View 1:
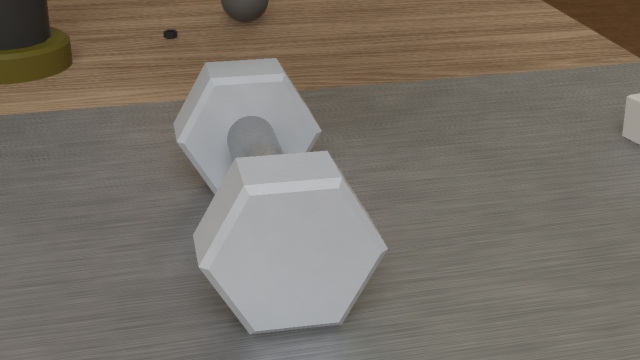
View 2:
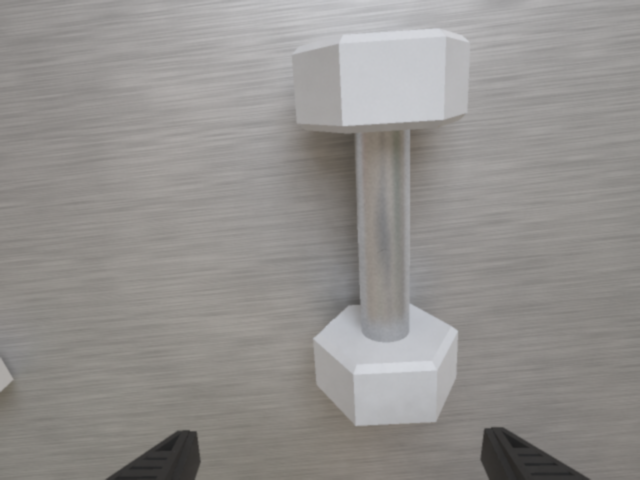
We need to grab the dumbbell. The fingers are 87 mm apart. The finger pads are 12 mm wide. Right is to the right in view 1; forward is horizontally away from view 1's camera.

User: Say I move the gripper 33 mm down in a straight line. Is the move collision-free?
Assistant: Yes.
